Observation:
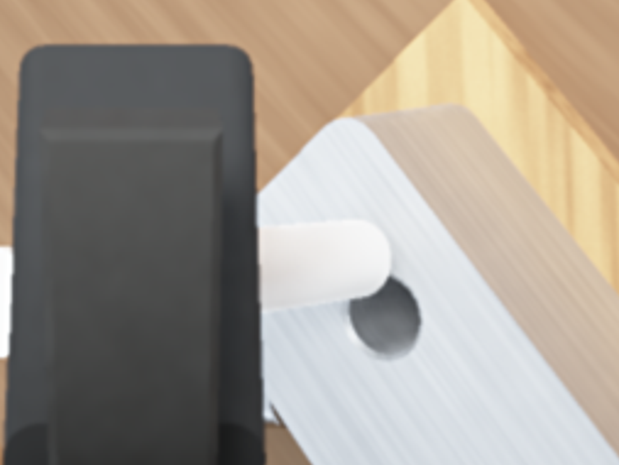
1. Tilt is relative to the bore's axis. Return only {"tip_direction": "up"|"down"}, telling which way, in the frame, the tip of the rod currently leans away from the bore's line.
{"tip_direction": "down"}
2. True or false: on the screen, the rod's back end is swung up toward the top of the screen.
True
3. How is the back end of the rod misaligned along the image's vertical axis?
Tilted up
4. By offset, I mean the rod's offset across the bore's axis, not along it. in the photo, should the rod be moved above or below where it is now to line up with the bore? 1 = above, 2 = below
2
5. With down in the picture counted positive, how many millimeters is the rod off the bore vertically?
-11.1 mm
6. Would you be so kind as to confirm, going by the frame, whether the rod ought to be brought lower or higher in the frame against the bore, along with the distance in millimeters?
Lower, 11.1 mm
